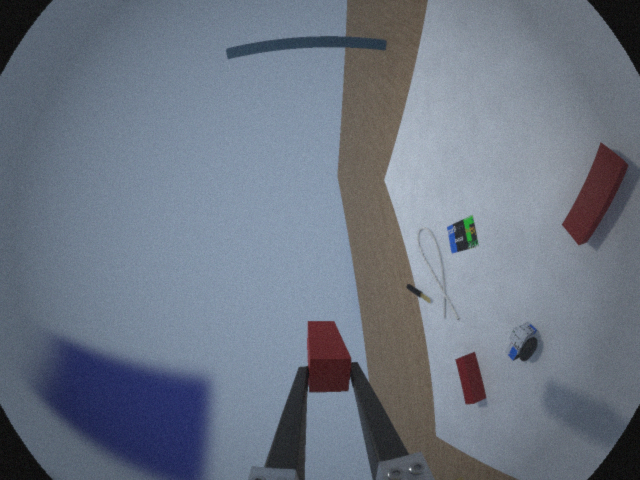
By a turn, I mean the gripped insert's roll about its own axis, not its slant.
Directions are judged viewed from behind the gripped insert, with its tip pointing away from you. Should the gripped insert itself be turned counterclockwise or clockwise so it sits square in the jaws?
counterclockwise
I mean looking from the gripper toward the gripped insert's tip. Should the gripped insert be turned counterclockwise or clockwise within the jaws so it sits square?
counterclockwise
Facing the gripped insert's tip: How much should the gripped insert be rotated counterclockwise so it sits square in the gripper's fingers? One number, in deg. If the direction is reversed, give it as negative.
-6.9
